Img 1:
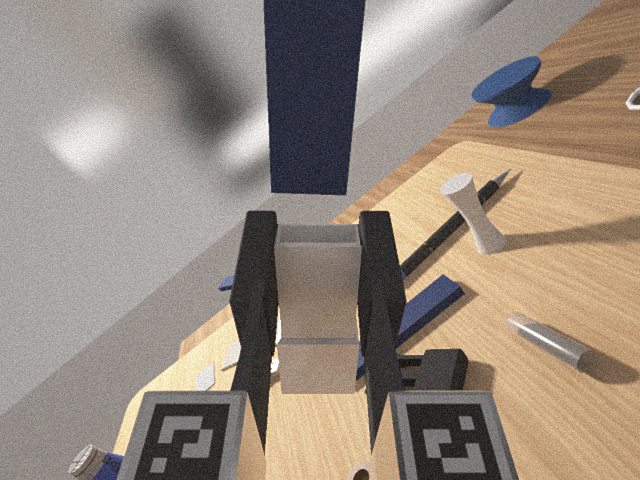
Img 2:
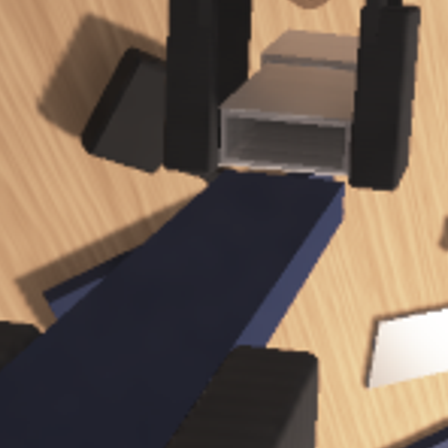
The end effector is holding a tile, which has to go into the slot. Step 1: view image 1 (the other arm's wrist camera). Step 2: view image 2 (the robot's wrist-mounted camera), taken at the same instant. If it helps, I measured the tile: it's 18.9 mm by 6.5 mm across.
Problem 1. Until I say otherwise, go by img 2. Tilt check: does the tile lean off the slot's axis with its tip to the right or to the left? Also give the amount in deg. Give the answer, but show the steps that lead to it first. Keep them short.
Tip at [285, 194]
50 mm back along its center line: [179, 320]
If it were straight, that would be at [196, 335]
The difference has a component of 15.5 px to the left
At about 8.82 px/mm, that's 15.5 / 8.82 = 1.8 mm
Its tail end leans asin(1.8 / 50) = 2° that way, so its tip points to the right
Answer: right, 2 degrees
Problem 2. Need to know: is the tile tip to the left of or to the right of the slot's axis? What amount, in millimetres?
right, 1.7 mm
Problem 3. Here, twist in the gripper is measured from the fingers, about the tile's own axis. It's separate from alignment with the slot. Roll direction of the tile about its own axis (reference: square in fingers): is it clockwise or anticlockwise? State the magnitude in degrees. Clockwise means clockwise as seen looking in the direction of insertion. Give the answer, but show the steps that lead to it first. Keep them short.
Across its tip, its midline runs from [225, 188] to [344, 200]
Square in the fingers, that would run from [225, 188] to [344, 200]
So it's rolled about 0°
Answer: 0 degrees
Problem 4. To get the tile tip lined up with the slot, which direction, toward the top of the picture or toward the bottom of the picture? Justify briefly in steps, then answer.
Tip at [285, 194], slot at [285, 143]
Gap along the axis ≈ 10.9 mm
Pushed straight in, it lands at [298, 173]
Its miss has a component of 30.9 px toward the bottom of the picture
Scale that way ≈ 5.7 px/mm
Offset = 30.9 / 5.7 = 5.4 mm
Answer: up
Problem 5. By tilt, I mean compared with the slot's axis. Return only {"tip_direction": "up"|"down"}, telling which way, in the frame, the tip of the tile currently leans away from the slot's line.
{"tip_direction": "down"}
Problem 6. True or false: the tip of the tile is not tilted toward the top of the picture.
True
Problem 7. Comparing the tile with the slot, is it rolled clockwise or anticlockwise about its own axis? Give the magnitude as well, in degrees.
0 degrees
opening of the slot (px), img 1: [317, 233]
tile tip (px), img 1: [309, 187]
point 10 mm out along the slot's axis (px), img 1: [317, 201]
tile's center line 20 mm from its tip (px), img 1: [311, 112]
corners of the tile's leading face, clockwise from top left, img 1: [273, 179], [345, 182], [346, 196], [271, 193]
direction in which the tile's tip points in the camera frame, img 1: [-0.04, 0.77, 0.63]
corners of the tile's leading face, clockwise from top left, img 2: [226, 168], [345, 181], [343, 220], [225, 207]
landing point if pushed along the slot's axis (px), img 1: [309, 222]
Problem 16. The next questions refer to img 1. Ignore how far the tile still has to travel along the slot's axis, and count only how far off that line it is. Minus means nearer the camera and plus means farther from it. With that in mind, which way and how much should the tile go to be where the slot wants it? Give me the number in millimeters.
-5.2 mm
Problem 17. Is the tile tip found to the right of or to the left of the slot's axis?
left
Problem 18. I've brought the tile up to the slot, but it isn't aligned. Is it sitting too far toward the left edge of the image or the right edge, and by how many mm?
The left edge, 2.2 mm
